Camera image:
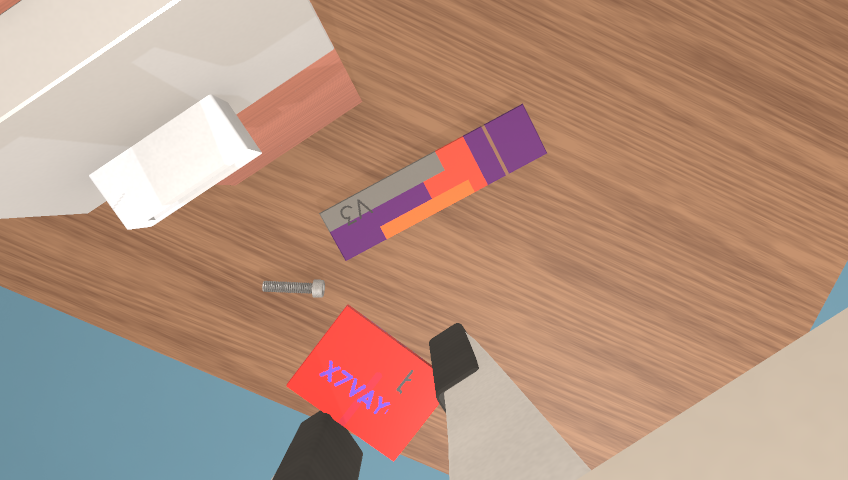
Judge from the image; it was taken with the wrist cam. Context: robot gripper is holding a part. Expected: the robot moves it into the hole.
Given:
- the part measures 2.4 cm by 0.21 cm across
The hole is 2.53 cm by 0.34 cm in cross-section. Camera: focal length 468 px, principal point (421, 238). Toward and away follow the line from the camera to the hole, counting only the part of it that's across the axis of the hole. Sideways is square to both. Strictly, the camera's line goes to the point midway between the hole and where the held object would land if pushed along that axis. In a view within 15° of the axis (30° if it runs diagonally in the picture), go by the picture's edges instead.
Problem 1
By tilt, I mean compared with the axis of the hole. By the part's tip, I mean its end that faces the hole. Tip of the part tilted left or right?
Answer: Left
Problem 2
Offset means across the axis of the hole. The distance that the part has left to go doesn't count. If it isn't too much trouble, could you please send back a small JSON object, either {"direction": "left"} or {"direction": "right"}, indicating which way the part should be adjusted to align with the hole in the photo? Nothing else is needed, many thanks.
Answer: {"direction": "left"}
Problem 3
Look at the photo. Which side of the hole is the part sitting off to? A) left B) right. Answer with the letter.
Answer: B
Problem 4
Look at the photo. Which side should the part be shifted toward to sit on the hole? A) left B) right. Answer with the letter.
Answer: A
